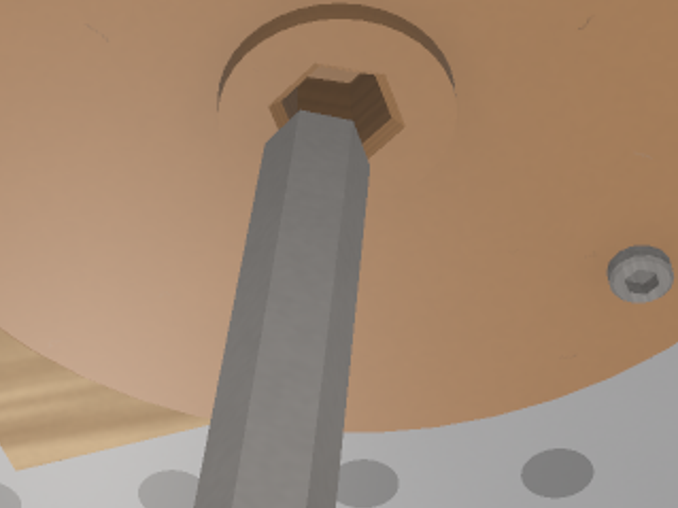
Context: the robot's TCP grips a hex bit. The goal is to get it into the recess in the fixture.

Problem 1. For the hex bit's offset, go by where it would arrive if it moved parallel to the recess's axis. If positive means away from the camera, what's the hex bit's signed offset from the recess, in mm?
+1.4 mm

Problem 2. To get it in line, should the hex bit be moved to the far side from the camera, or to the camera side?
To the camera side, 1.4 mm.

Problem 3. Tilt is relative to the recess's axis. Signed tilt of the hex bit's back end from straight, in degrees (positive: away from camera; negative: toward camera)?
-9°

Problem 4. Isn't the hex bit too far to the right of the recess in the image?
No

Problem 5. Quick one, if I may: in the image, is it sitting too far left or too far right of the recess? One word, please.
left
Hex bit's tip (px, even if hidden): x=317, y=151
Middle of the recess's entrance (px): x=336, y=116
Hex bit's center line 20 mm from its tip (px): x=291, y=332
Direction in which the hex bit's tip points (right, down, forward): [0.15, -0.45, 0.88]
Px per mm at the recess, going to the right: 15.8
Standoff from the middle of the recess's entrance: 0.18 cm
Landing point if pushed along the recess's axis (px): x=317, y=134
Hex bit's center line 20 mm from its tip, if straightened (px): x=327, y=377
